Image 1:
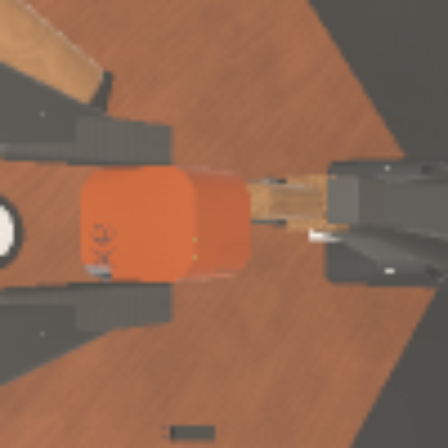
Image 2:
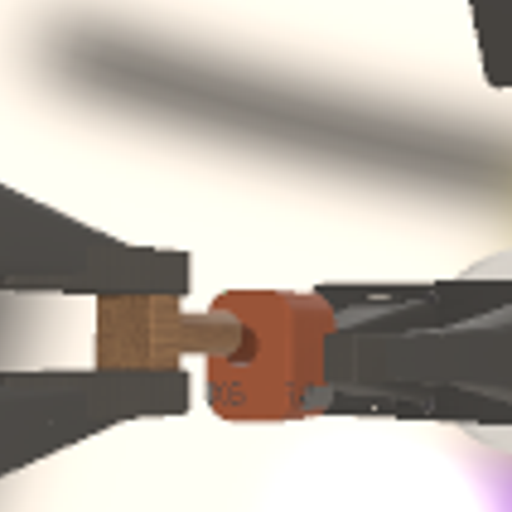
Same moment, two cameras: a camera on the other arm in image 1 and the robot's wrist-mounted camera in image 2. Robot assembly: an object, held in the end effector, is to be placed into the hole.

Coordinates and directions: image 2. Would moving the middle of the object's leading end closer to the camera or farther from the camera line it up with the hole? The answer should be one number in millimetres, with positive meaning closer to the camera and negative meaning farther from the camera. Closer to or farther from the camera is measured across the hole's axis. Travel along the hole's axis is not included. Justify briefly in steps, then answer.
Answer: Image 2: tip at (224, 333), hole at (240, 345)
Image 1: tip at (255, 200), hole at (204, 230)
Let g be the gap along the axis, d the offset away from image 2's camera, and s the offset downward in image 2
s ≈ -2.4 mm
In image 2 it looks 2.9 mm out along the axis: 0.53 g + 0.85 d + 0.01 s = 2.9
In image 1 it looks -6.0 mm across the axis (down is positive): 1.0 d - 0.02 s = -6.0
Solving: g = 15.2 mm, d = -6.0 mm
Final answer: -6.0
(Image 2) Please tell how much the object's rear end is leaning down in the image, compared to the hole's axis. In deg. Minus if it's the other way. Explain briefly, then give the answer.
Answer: Tip at (224, 333)
30 mm back along its center line: (126, 332)
If it were straight, that would be at (126, 332)
The difference has a component of 0.0 px down in the image
At about 6.0 px/mm, that's 0.0 / 6.0 = 0.0 mm
Its rear end leans asin(0.0 / 30) = 0° that way
Final answer: 0
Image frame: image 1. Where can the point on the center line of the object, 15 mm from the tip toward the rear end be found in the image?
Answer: (291, 202)
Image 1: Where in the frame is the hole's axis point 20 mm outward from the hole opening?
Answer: (258, 229)
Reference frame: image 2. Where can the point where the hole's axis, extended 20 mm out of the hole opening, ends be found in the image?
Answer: (183, 345)
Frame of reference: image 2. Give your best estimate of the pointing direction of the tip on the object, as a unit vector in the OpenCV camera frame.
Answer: [0.58, -0.01, 0.81]
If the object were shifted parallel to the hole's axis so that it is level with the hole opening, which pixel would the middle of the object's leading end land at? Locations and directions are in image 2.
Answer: (265, 333)
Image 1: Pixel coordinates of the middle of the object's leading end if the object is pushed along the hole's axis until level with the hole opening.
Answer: (214, 199)
